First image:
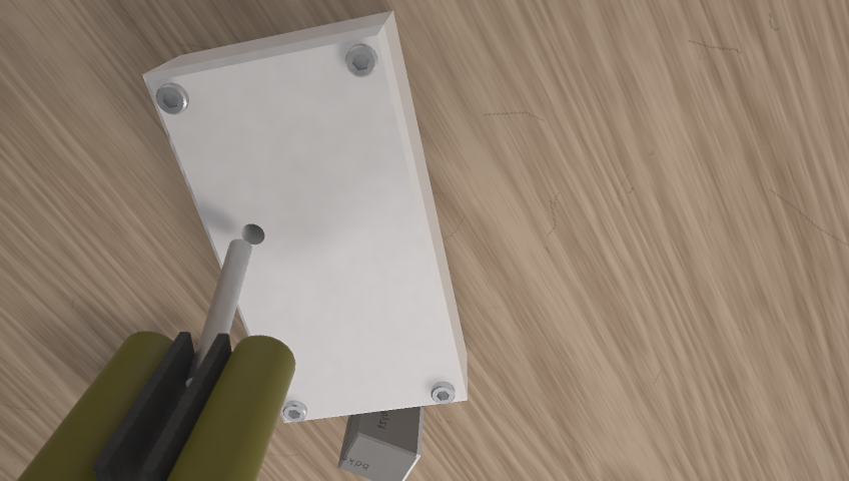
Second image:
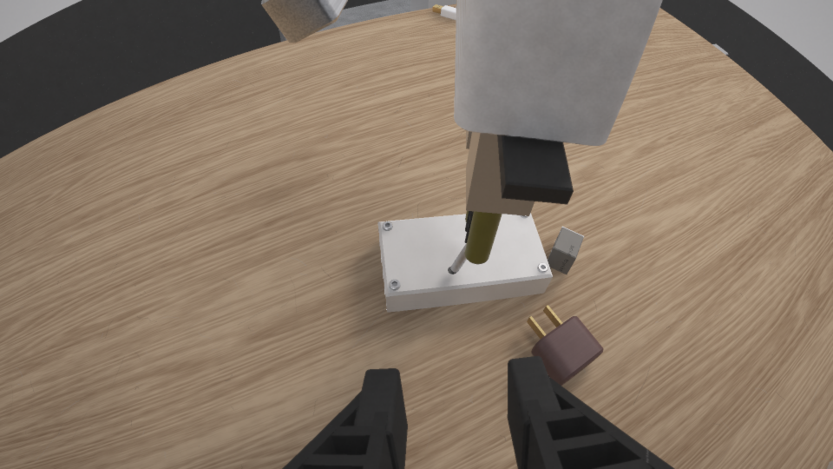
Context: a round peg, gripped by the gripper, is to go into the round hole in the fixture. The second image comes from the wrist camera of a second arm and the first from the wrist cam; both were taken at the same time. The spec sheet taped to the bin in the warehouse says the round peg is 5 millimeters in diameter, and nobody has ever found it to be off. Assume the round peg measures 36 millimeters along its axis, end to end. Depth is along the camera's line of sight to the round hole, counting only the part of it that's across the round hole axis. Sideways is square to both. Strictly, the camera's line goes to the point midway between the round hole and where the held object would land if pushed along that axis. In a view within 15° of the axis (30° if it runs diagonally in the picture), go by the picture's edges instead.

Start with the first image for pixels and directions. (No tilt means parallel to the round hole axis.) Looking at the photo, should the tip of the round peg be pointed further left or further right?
It should be pointed further right.
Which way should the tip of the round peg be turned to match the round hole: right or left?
Right
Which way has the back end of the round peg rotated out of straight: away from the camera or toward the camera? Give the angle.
Away from the camera, 11°
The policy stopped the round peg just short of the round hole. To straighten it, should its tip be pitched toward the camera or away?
Its tip should be pitched away from the camera.
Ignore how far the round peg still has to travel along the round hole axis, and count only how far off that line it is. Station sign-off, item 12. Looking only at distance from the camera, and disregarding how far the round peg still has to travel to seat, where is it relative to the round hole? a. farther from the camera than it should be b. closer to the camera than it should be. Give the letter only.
a
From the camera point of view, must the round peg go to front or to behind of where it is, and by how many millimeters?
To front, 1.6 mm
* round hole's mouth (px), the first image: (253, 234)
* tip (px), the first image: (240, 247)
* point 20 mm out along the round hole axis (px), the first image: (223, 280)
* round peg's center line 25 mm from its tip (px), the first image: (214, 337)
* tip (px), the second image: (454, 268)
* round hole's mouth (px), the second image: (452, 270)
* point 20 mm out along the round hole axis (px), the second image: (456, 250)
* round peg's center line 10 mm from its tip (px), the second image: (461, 258)
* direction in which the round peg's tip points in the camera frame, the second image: [-0.30, 0.59, 0.75]
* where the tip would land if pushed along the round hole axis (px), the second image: (454, 272)
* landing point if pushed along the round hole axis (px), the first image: (246, 237)
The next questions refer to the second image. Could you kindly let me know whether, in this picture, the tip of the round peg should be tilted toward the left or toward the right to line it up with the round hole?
The tip should be tilted toward the right.
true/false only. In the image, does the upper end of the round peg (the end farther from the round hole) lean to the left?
false
